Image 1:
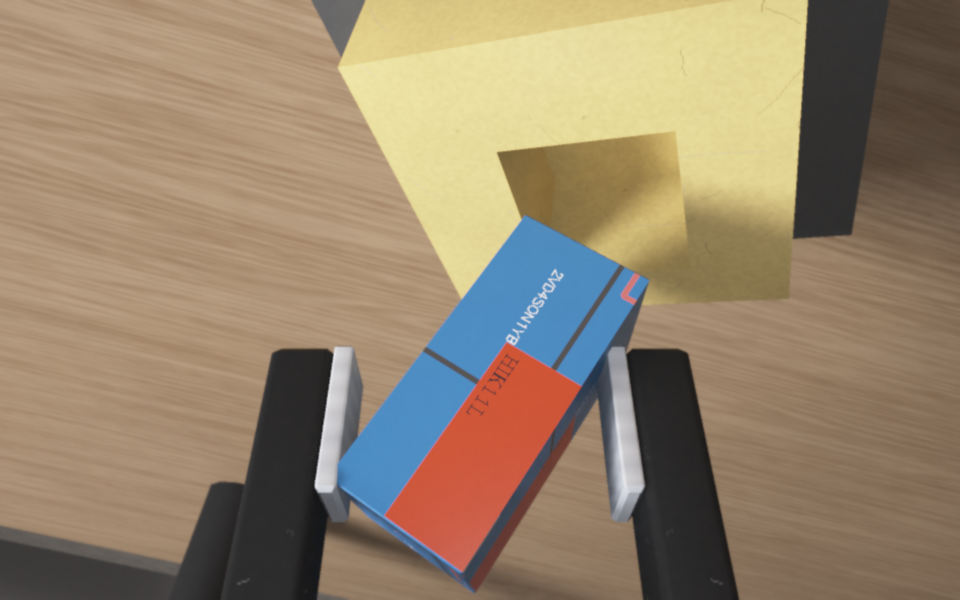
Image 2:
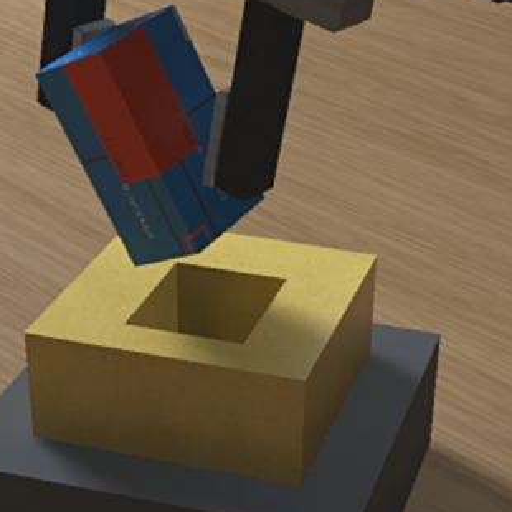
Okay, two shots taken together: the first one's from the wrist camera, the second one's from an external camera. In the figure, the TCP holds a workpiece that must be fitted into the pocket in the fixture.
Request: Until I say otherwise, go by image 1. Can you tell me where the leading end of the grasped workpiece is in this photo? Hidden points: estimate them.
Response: [580, 288]
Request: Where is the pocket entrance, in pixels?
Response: [600, 214]
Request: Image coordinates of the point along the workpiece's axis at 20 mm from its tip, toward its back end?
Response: [495, 412]
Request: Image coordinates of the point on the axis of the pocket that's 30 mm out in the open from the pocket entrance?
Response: [584, 406]
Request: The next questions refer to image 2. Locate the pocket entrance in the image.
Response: [208, 300]
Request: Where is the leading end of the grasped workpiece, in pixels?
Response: [200, 232]
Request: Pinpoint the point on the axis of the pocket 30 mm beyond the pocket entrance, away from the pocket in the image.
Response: [207, 148]
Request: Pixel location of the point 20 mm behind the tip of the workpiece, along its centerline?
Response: [151, 133]
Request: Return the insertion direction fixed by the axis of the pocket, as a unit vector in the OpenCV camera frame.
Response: [-0.04, 0.84, 0.54]
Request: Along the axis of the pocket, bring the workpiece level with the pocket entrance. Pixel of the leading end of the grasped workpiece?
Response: [201, 297]
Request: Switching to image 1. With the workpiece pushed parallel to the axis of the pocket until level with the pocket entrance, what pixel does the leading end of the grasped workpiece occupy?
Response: [587, 212]
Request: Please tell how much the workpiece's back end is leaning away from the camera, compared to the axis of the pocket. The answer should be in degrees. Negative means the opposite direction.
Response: 7
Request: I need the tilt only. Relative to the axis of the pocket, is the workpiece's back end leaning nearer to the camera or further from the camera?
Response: Further
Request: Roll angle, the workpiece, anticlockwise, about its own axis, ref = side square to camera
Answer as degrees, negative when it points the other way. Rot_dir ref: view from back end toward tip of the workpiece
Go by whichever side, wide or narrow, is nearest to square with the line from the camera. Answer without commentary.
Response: 12
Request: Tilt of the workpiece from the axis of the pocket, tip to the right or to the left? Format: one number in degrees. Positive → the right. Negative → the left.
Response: 26
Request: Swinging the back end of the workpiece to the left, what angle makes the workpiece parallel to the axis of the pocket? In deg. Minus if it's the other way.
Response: -26
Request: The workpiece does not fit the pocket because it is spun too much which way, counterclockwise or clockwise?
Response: clockwise
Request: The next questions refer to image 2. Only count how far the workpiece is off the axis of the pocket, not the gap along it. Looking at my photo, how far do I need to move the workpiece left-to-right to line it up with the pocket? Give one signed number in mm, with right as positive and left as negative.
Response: +1.3 mm
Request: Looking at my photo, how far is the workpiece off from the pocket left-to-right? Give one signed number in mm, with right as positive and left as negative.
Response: -1.3 mm
